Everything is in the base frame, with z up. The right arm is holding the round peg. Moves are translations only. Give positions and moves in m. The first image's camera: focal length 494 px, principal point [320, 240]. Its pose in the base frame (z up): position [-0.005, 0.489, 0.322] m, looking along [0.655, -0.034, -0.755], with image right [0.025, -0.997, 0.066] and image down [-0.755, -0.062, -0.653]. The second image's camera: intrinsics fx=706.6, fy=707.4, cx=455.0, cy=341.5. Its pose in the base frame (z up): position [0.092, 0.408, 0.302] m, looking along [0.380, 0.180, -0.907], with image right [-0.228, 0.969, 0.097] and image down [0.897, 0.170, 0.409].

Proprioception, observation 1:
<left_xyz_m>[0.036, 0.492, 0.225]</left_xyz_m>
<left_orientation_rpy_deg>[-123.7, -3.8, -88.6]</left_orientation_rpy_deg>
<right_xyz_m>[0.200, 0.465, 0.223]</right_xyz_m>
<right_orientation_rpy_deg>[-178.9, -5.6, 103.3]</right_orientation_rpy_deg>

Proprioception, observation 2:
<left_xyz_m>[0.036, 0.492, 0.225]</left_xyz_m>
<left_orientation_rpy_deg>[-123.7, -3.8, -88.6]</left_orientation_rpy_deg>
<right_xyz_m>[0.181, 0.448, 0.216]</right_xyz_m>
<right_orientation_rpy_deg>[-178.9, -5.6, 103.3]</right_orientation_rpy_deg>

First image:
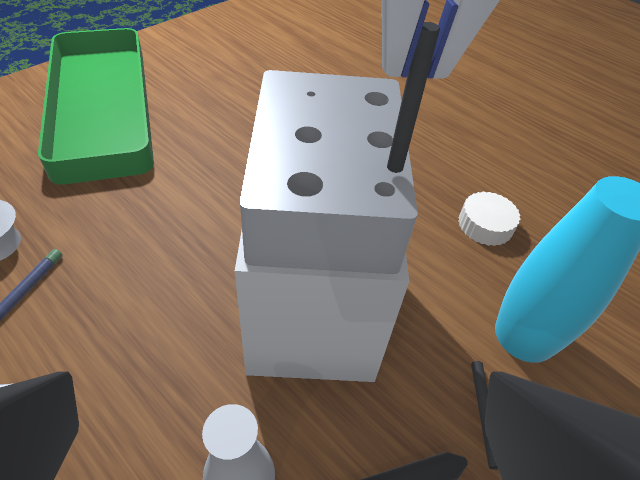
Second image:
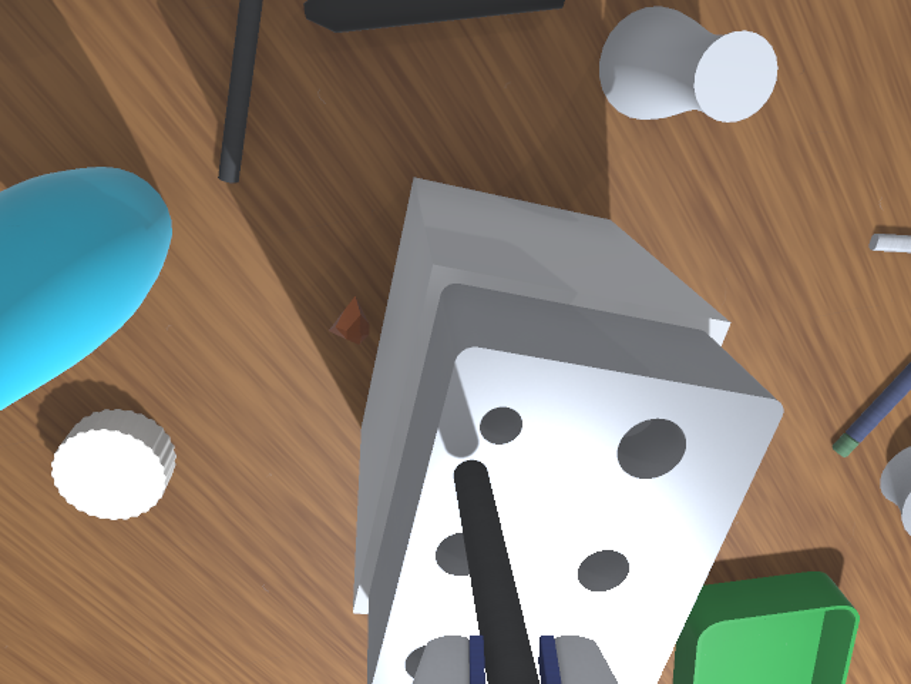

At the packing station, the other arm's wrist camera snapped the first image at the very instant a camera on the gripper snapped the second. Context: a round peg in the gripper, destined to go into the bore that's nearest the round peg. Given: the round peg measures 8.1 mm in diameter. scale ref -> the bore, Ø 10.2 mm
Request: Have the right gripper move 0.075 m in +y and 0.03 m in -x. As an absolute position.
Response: [0.151, 0.523, 0.216]
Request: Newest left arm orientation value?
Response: [-123.7, -3.8, -88.6]
